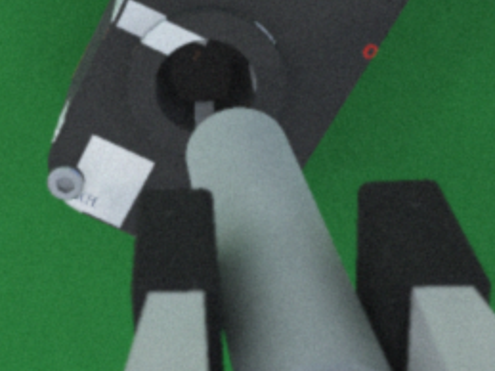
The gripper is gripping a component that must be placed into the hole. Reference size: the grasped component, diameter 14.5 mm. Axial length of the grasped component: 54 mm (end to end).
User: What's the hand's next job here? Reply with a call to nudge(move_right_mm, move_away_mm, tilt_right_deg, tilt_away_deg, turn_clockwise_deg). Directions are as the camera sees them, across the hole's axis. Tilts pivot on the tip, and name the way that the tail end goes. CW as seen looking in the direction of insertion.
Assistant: nudge(-3.7, -0.1, -5, -4, 0)
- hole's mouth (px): (205, 87)
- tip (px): (236, 153)
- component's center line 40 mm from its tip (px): (294, 329)
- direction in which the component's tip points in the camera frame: [0.04, -0.42, 0.91]
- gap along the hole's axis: 28.8 mm
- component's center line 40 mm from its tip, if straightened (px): (259, 310)
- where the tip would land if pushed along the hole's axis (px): (226, 85)
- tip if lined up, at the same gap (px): (210, 155)
